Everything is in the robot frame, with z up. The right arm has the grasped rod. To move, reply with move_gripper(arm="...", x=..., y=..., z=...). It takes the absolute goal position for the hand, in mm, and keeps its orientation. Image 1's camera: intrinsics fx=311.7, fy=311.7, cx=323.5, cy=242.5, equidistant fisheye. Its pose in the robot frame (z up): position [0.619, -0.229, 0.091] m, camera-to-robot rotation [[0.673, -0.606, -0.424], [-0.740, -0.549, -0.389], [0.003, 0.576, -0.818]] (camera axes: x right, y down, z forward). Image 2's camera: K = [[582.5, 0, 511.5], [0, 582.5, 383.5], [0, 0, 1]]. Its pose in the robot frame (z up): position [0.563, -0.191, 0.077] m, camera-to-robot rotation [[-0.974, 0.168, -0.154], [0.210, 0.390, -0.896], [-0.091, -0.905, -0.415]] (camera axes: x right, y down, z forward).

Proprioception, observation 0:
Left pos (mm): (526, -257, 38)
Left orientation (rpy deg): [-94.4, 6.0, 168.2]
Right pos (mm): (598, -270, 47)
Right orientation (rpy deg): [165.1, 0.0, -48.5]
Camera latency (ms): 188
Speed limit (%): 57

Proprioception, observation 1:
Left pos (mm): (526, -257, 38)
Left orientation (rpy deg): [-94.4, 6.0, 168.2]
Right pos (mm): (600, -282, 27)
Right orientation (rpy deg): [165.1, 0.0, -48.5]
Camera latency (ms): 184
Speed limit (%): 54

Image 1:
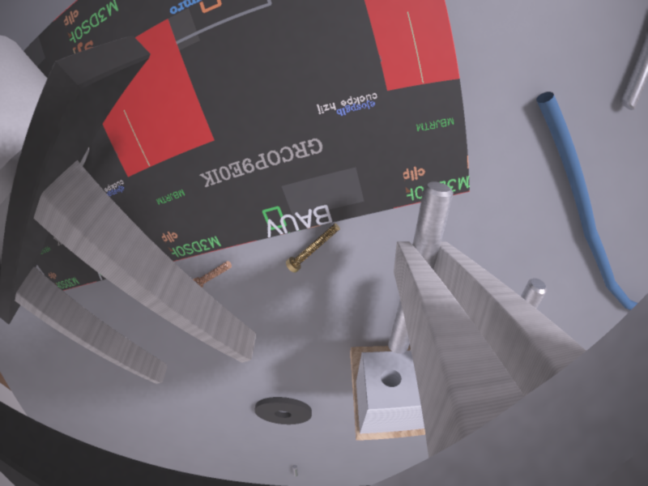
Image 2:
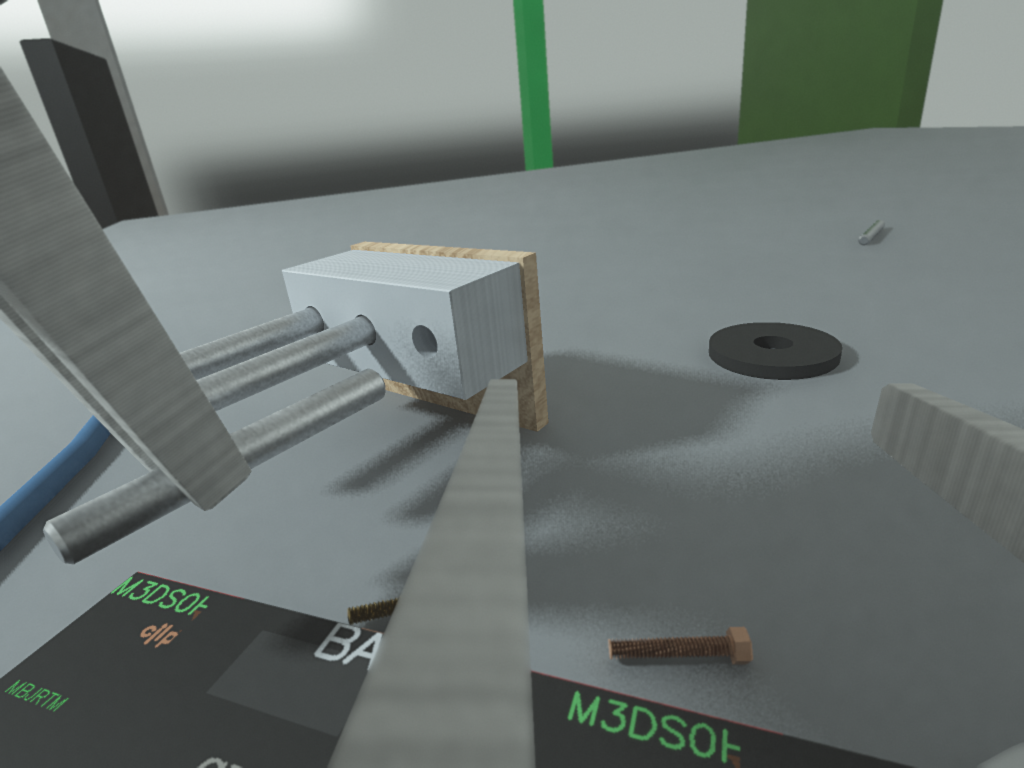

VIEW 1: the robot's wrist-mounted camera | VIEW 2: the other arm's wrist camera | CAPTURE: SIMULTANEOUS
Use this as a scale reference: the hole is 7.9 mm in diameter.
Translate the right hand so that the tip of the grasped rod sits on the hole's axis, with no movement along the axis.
move_gripper(arm="right", x=600, y=-282, z=31)
